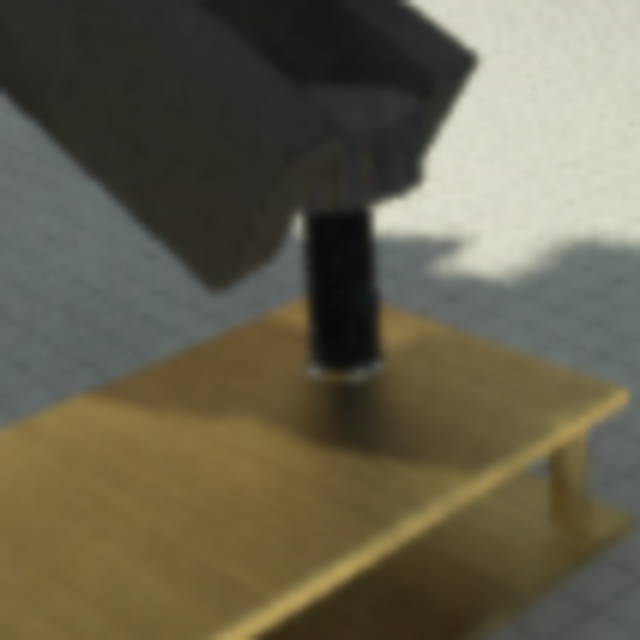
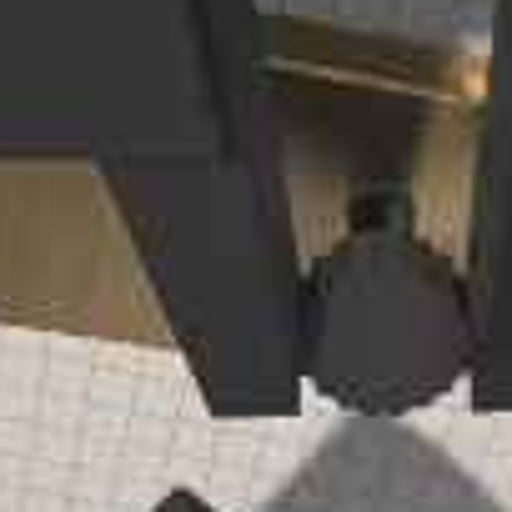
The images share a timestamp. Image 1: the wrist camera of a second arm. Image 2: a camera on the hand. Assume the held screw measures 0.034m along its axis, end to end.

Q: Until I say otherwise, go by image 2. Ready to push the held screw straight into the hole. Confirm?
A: Yes. It's lined up and straight, so push it straight in.
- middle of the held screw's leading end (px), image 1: (346, 358)
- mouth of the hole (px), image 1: (344, 361)
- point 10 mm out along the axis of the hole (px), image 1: (338, 288)
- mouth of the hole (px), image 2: (380, 213)
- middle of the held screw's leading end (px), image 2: (380, 217)
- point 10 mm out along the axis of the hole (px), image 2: (381, 247)
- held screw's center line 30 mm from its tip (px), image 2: (383, 330)
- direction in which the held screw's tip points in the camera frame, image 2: [-0.04, -0.64, 0.77]
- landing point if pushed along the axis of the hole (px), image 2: (380, 215)
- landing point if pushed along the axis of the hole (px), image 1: (347, 361)
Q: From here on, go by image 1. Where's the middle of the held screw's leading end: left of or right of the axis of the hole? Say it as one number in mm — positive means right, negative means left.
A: 0.4
